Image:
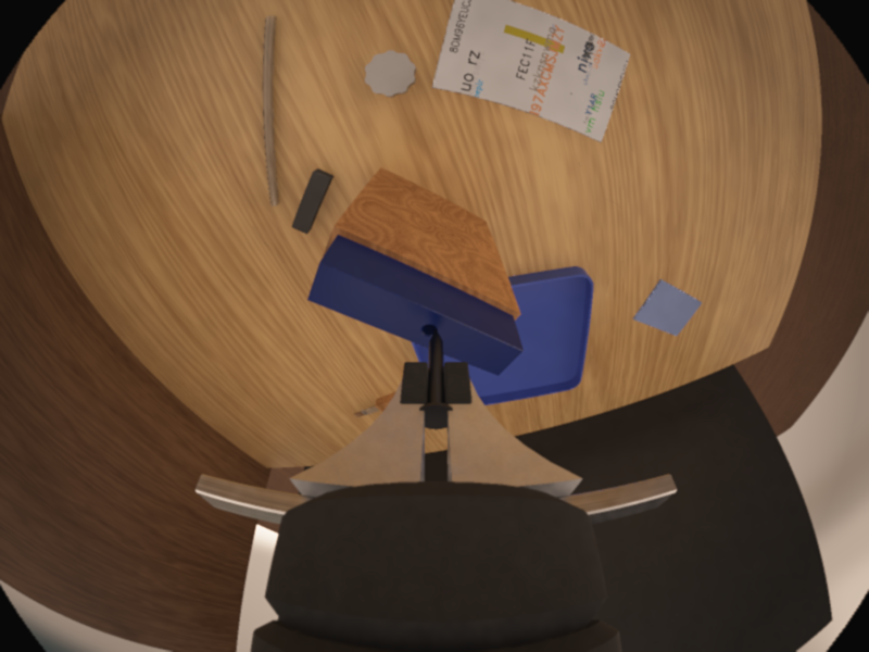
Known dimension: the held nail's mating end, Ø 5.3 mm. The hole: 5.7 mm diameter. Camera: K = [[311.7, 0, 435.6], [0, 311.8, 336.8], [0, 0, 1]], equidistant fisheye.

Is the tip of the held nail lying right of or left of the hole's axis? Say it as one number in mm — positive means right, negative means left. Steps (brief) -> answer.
Leading end at [436, 330], hole at [429, 330]
Gap along the axis ≈ 0.2 mm
Pushed straight in, it lands at [436, 329]
Its miss has a component of 6.8 px right
Scale that way ≈ 2.54 px/mm
Offset = 6.8 / 2.54 = 2.7 mm
Answer: 2.7
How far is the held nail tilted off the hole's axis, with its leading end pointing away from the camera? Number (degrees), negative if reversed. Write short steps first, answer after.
Leading end at [436, 330]
30 mm back along its center line: [436, 385]
If it were straight, that would be at [436, 390]
The difference has a component of 4.4 px towards the camera
At about 1.94 px/mm, that's 4.4 / 1.94 = 2.3 mm
Its tail end leans asin(2.3 / 30) = 4° that way, so its leading end points away from the camera
Answer: 4
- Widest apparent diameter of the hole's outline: 14 px
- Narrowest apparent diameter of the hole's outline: 11 px
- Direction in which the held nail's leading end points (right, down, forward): [0.00, -0.61, 0.79]
